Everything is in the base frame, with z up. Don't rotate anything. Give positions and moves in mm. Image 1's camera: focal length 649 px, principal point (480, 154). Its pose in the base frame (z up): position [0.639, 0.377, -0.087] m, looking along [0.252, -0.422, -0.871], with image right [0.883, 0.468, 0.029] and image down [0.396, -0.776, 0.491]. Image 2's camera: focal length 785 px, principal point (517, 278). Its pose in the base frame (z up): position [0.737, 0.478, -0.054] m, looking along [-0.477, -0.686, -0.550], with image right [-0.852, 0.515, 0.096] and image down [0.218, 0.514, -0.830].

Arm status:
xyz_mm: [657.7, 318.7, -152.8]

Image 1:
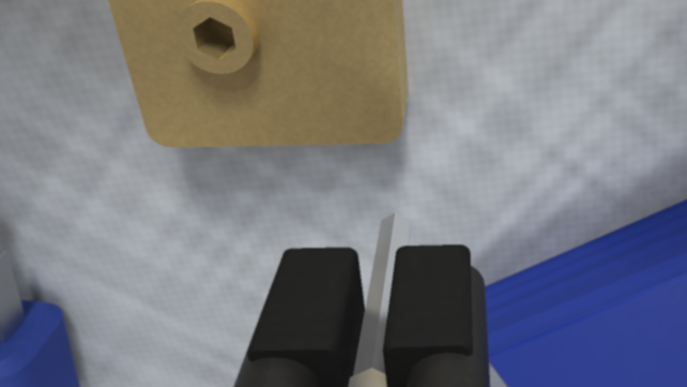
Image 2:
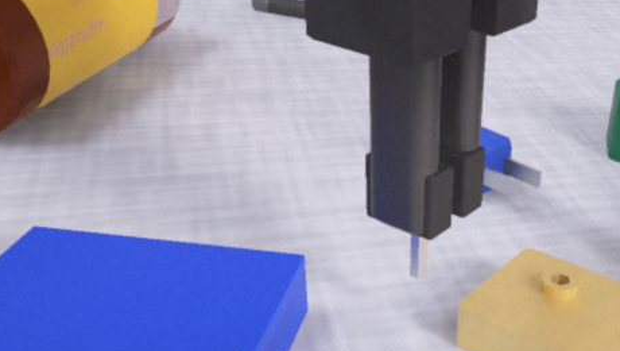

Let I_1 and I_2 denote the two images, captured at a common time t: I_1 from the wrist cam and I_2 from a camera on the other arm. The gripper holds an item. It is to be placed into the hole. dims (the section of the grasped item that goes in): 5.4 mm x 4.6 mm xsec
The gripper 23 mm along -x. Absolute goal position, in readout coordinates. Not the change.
[634.7, 318.7, -152.8]
